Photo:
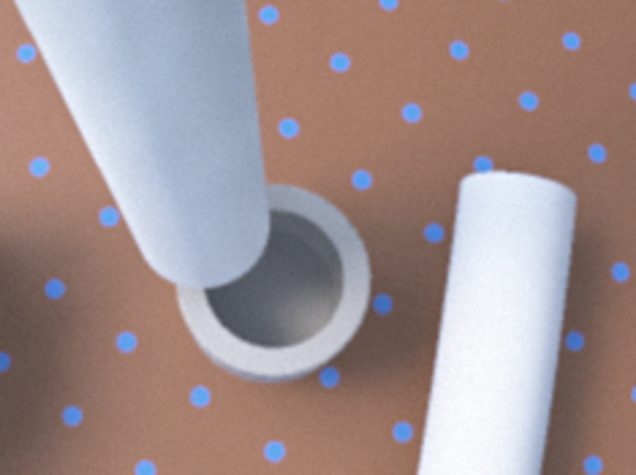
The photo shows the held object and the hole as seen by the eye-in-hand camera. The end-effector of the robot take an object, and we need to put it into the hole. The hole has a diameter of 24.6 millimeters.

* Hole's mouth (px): (273, 278)
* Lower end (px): (202, 224)
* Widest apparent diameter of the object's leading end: 132 px
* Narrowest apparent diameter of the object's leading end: 122 px
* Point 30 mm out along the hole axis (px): (280, 246)
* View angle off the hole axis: 9°
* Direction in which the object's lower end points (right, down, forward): [0.08, 0.16, 0.98]
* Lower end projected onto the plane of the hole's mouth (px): (203, 229)
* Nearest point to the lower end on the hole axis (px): (274, 274)
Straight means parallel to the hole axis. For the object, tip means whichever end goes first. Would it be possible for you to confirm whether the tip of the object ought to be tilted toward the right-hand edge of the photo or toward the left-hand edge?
It ought to be tilted toward the left-hand edge.
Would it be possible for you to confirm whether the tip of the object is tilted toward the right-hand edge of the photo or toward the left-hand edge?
It is tilted toward the right-hand edge.
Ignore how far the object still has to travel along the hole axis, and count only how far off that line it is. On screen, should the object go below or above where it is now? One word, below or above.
below
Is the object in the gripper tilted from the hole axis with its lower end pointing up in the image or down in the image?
Down
